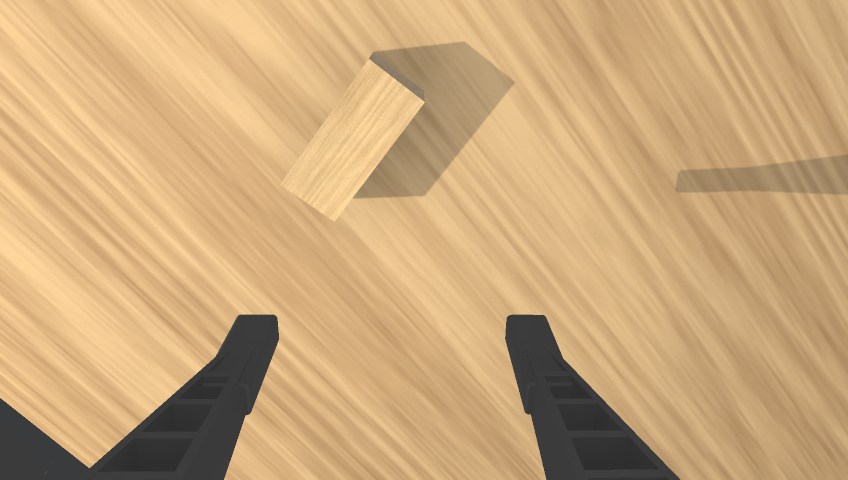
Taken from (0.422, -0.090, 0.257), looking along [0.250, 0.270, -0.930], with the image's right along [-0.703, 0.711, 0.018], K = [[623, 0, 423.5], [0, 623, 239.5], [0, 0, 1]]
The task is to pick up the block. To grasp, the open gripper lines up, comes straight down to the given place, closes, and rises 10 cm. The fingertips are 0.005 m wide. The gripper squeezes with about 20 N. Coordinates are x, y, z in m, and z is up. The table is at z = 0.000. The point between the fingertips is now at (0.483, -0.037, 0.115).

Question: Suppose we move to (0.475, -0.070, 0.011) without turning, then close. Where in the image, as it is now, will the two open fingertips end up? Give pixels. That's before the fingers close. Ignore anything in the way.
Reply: (280, 133) and (429, 134)

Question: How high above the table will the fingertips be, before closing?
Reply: 0.011 m

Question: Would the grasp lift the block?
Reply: Yes.

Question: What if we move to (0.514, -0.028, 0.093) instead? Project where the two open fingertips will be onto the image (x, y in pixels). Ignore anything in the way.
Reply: (251, 372) and (442, 371)

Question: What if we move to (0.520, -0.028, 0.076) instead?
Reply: (252, 354) and (427, 354)

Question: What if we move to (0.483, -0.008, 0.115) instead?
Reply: (362, 394) and (578, 393)

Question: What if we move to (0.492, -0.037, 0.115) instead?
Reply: (258, 349) and (482, 349)
